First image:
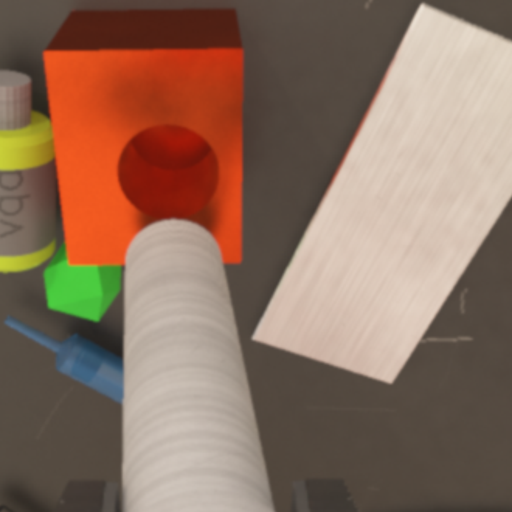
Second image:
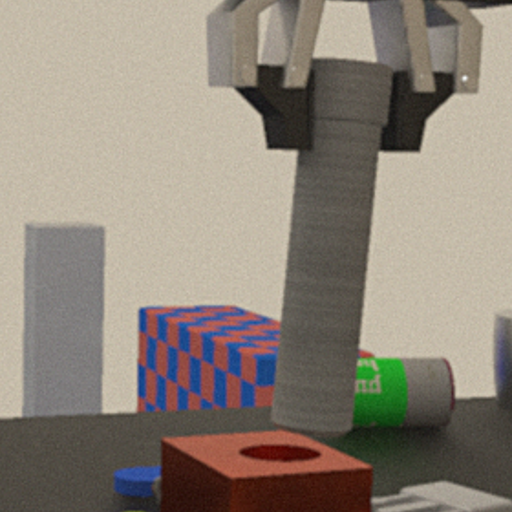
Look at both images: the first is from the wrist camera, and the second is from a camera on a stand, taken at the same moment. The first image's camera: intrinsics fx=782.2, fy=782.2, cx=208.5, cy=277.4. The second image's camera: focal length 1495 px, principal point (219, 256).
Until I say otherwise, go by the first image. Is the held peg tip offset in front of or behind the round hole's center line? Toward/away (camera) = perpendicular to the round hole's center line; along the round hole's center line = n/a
behind
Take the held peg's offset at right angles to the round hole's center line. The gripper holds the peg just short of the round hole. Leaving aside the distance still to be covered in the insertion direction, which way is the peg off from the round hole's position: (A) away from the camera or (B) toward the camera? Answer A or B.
A
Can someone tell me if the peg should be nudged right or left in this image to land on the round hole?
It should be nudged left.
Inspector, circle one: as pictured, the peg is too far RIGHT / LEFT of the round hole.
Right
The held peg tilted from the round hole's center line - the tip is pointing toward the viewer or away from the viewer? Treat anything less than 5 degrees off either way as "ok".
ok
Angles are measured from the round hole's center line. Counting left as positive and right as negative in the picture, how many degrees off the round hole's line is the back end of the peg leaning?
-4°
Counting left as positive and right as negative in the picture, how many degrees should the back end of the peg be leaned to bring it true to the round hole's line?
4°
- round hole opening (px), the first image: (168, 173)
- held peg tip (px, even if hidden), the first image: (173, 259)
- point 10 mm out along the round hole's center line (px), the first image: (166, 190)
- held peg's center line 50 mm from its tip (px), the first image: (185, 384)
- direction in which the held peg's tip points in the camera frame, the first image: [-0.09, -0.50, 0.86]
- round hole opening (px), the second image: (280, 452)
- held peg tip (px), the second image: (310, 430)
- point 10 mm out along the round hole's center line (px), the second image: (280, 420)
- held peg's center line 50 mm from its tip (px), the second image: (327, 260)
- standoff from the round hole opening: 10.4 mm
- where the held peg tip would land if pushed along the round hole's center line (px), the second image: (309, 465)
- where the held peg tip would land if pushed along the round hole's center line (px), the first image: (174, 239)
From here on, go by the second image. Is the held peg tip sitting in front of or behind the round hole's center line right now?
in front
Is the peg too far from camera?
No
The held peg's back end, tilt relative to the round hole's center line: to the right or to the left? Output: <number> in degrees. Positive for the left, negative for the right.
-4
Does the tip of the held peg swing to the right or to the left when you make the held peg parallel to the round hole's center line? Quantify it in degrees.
right, 4 degrees
